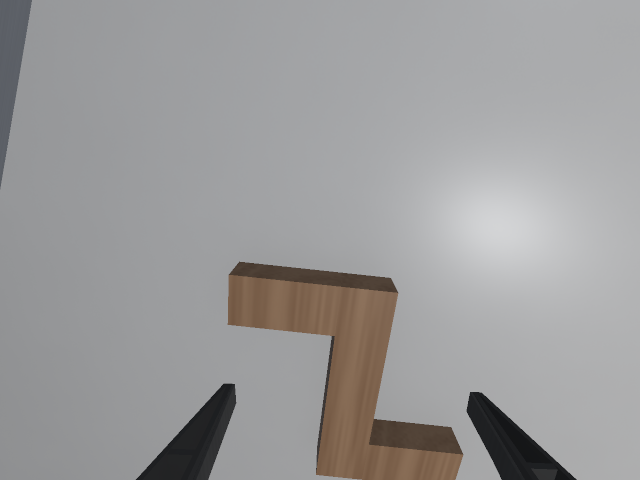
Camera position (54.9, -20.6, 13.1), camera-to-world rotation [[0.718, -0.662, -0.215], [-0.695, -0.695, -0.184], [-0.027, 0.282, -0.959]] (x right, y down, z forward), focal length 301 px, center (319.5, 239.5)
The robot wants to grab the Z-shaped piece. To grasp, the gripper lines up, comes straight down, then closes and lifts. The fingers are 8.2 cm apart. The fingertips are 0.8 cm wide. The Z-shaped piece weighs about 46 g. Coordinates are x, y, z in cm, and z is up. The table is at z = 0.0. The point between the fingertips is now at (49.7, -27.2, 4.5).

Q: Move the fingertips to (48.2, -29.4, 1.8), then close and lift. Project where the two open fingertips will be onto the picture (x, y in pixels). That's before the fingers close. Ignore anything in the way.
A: (266, 396) and (444, 402)

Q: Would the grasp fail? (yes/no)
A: yes
